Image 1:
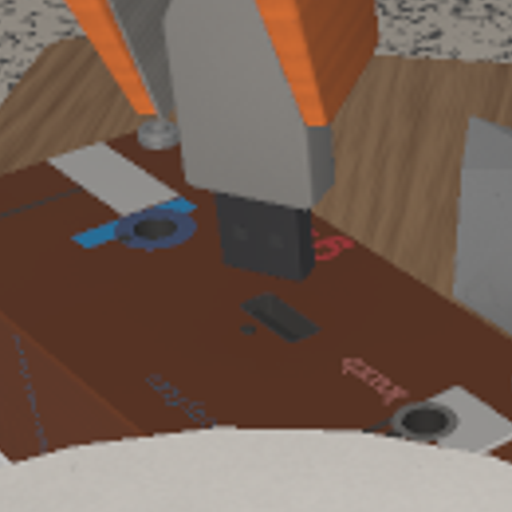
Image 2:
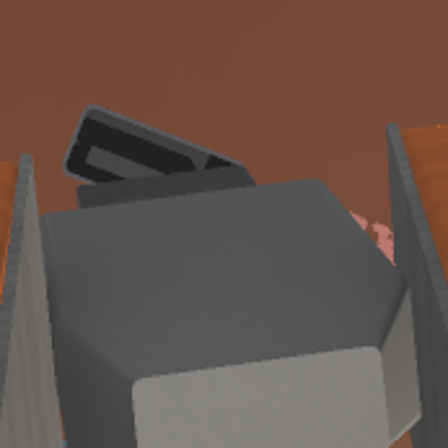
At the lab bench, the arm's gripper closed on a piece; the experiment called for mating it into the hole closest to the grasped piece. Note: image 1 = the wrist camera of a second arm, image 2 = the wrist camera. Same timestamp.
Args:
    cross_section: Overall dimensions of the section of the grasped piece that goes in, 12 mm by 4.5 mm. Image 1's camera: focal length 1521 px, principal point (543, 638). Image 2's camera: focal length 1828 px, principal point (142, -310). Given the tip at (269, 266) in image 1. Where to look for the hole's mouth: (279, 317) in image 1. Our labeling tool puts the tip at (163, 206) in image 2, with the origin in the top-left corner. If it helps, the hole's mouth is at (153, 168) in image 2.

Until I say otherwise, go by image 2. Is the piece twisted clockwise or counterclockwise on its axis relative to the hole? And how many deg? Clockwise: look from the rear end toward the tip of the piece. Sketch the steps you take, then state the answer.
Across its tip, its midline runs from (78, 217) to (247, 195)
Matched to the hole, that would run from (84, 175) to (242, 237)
So it's rolled about 28° counterclockwise
Answer: counterclockwise, 28 degrees
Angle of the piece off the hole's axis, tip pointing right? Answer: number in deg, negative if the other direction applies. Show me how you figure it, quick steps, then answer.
Tip at (163, 206)
30 mm back along its center line: (230, 349)
If it were straight, that would be at (230, 349)
The difference has a component of 0.0 px left
At about 18.48 px/mm, that's 0.0 / 18.48 = 0.0 mm
Its rear end leans asin(0.0 / 30) = 0° that way
Answer: 0
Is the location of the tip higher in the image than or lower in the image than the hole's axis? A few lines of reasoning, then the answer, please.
Tip at (163, 206), hole at (153, 168)
Gap along the axis ≈ 8.4 mm
Pushed straight in, it lands at (150, 177)
Its miss has a component of 9.6 px toward the bottom of the picture
Scale that way ≈ 13.6 px/mm
Offset = 9.6 / 13.6 = 0.7 mm
Answer: lower
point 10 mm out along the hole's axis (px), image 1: (273, 254)
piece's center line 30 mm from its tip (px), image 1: (246, 50)
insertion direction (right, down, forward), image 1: [-0.03, 0.72, 0.69]
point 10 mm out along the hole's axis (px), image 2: (170, 202)
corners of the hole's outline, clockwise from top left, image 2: (88, 106), (242, 166), (217, 229), (63, 169)
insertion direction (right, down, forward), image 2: [-0.11, 0.03, 0.99]
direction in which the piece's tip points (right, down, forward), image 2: [-0.11, 0.03, 0.99]
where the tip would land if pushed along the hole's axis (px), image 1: (275, 319)
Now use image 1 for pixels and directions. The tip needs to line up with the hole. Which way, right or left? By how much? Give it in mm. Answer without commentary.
right, 0.6 mm
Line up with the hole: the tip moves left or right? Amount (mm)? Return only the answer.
right, 0.6 mm
